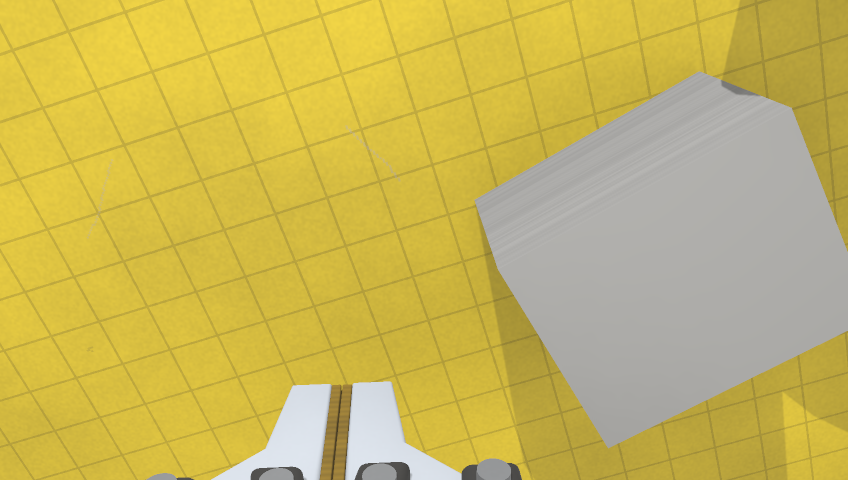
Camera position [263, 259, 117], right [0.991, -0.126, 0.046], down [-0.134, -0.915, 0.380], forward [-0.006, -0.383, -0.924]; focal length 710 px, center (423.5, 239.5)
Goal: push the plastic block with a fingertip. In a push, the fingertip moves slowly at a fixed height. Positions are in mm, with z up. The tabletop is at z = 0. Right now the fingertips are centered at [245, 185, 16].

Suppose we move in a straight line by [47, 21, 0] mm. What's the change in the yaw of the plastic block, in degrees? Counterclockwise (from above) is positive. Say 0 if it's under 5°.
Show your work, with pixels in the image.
The push goes from [345, 426] to [615, 280].
In the image, it goes mostly right.
The center of mass is at [655, 253]. Projected to the push's height, it's at [659, 258].
The push's line passes through the center of mass.
Pushing right, through the center of mass, slides it with almost no turn.
Answer: 0

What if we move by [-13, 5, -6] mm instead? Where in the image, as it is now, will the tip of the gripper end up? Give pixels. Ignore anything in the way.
[271, 393]

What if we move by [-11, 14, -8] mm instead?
[271, 340]
